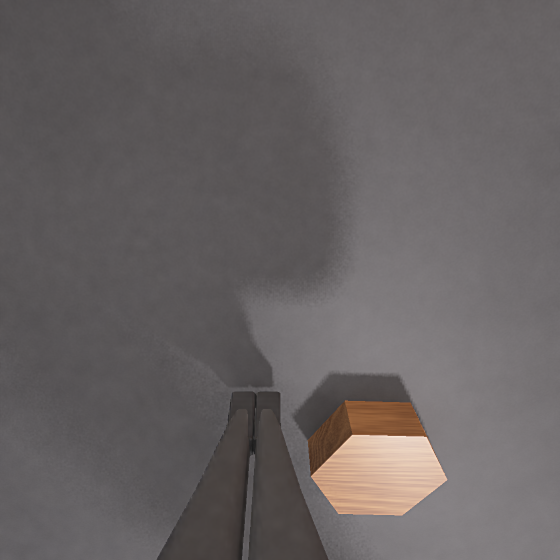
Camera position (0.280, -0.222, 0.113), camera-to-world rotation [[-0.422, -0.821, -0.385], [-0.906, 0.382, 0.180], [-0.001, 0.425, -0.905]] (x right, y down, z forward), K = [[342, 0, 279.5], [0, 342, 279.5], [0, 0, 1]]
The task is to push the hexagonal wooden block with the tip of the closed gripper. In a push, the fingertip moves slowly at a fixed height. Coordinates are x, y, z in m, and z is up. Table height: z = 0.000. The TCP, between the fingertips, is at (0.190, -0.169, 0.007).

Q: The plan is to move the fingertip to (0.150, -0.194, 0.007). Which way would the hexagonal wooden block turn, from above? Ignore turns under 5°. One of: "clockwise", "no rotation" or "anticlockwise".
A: no rotation

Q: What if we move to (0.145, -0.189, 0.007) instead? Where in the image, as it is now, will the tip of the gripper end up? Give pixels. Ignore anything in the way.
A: (341, 455)
